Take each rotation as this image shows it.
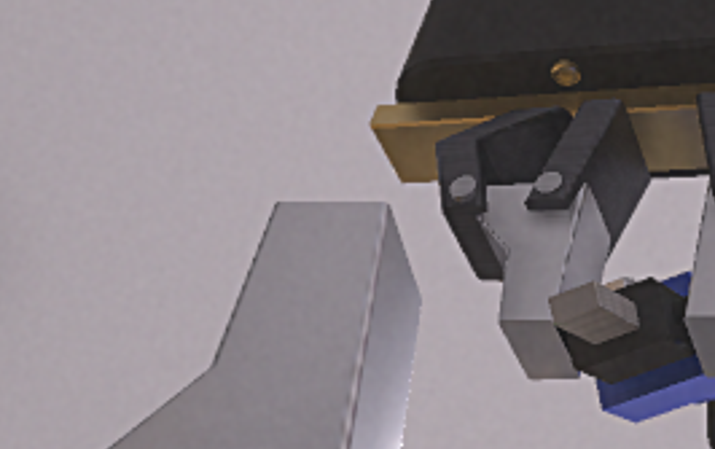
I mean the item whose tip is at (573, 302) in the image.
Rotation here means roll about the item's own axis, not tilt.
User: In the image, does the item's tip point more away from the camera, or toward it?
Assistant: toward

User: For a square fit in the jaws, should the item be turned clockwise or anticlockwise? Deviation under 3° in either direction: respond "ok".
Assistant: clockwise
